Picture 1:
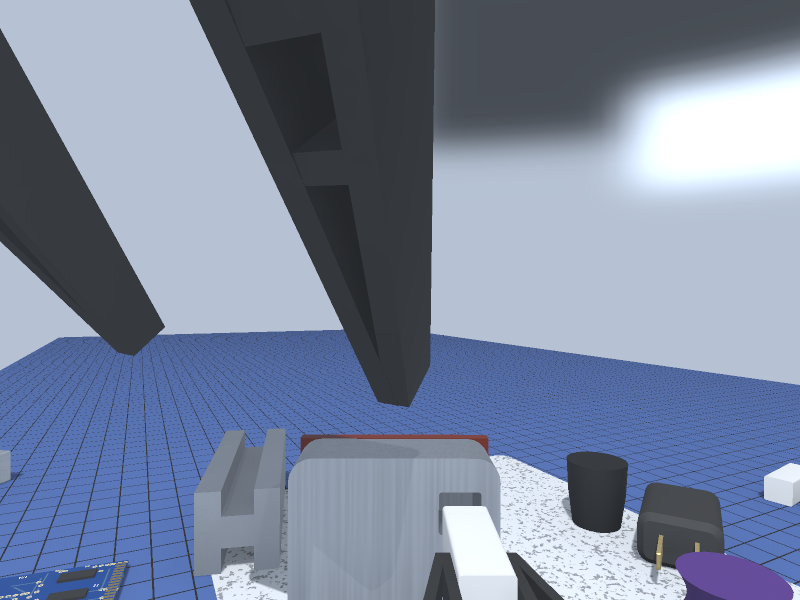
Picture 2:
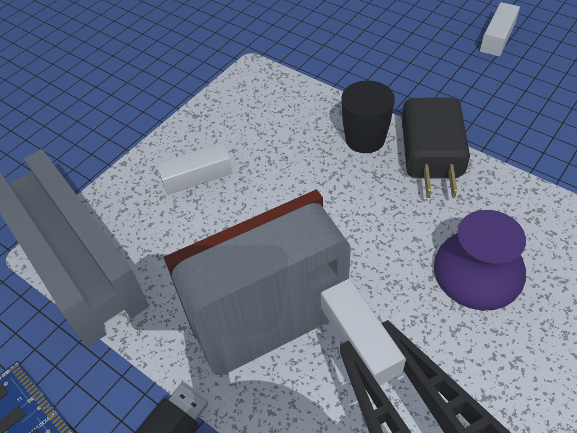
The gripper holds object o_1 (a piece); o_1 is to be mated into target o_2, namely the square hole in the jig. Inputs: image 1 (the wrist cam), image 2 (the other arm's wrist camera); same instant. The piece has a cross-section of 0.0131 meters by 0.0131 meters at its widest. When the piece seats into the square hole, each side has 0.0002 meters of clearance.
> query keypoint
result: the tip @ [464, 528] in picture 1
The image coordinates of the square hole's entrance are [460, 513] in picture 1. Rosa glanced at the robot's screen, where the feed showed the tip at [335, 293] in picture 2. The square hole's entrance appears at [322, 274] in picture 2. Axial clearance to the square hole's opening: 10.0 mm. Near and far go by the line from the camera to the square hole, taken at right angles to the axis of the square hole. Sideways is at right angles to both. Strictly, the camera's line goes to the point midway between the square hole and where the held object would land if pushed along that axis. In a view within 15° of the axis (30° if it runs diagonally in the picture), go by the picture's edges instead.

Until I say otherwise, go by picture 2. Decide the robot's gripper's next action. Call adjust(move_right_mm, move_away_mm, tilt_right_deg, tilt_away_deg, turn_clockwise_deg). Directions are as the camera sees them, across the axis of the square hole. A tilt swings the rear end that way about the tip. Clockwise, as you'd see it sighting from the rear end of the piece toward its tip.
adjust(0.0, -0.1, 0, 0, 0)
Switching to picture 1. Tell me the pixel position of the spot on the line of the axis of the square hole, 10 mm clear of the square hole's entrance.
[464, 528]
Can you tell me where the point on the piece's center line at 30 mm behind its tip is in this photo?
[482, 586]
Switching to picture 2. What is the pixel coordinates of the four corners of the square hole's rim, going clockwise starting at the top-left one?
[307, 272], [337, 258], [337, 276], [308, 290]
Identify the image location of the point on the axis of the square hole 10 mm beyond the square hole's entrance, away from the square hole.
[335, 293]
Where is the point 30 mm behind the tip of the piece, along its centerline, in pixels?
[377, 357]
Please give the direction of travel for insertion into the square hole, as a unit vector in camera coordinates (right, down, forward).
[-0.46, -0.69, 0.56]
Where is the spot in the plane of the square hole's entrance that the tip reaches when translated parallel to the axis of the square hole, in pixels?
[322, 274]
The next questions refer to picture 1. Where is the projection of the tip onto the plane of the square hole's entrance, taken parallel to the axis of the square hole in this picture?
[460, 513]
